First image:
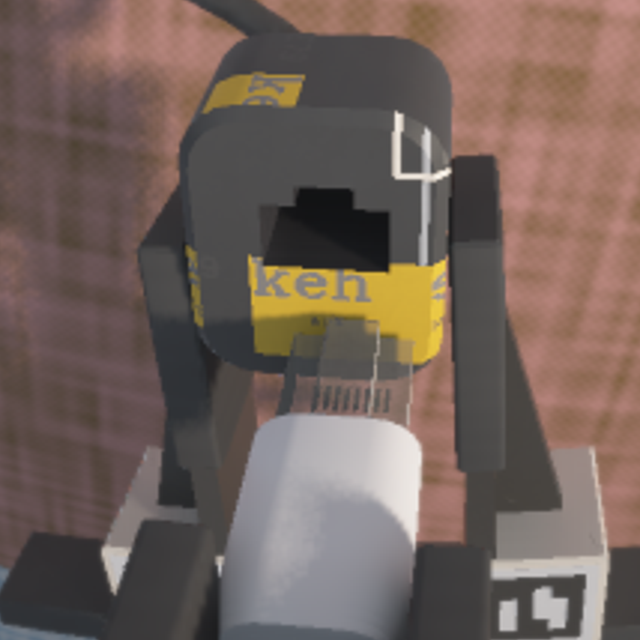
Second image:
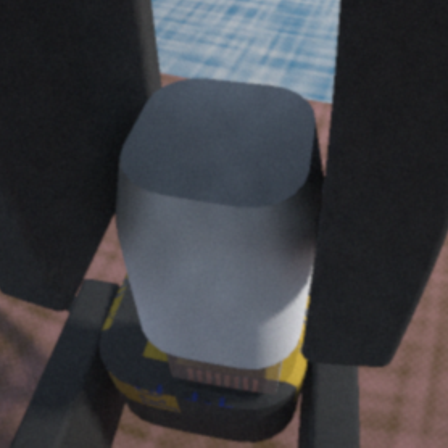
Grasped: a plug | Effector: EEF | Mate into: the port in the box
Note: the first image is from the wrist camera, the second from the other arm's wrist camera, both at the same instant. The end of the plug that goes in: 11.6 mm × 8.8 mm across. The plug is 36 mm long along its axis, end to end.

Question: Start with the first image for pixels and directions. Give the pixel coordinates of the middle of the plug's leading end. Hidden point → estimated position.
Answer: [354, 360]
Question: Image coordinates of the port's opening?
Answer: [324, 239]
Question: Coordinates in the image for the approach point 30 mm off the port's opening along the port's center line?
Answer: [269, 481]
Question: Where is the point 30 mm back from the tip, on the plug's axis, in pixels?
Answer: [316, 603]
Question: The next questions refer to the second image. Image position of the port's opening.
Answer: [231, 269]
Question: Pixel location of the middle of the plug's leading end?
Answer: [229, 362]
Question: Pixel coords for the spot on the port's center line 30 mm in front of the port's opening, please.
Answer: [221, 95]
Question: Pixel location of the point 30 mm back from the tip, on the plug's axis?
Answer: [223, 197]
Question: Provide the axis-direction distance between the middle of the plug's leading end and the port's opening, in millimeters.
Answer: 1 mm
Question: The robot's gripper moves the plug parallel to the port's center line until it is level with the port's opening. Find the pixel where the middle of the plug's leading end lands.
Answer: [229, 366]
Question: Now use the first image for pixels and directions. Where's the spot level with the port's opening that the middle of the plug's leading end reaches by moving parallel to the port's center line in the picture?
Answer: [355, 353]
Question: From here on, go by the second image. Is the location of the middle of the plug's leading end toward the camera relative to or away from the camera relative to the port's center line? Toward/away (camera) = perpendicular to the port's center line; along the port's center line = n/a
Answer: toward
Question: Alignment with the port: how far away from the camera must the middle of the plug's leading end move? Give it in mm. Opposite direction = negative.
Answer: 14
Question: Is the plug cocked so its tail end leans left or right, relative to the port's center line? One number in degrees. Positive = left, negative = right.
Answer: -1
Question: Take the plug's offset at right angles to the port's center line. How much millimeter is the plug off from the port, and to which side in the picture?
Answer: 1 mm to the left
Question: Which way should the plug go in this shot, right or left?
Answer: It should go right.
